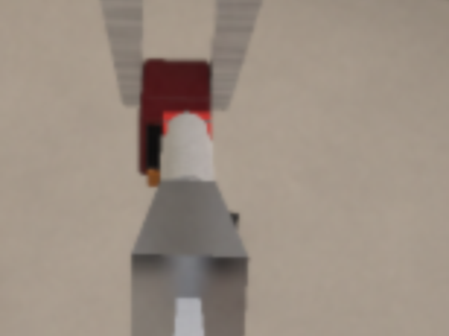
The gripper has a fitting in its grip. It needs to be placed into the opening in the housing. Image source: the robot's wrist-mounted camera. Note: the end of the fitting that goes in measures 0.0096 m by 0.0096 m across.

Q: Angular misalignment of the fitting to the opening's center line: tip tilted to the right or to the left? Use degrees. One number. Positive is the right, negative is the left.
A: 0
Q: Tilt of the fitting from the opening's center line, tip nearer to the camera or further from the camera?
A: further
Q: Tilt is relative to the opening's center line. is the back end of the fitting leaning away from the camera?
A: no
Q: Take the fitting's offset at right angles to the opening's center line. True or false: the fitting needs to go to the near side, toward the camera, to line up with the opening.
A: False
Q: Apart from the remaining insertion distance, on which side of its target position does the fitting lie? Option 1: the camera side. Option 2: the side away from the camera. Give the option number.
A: 1
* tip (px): (186, 131)
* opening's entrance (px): (174, 148)
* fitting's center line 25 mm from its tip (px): (187, 199)
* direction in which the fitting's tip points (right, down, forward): [0.05, -0.38, 0.93]
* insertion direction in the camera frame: [0.05, -0.48, 0.88]
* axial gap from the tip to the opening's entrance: 0.6 mm
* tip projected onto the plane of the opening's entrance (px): (186, 129)
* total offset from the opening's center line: 5.4 mm
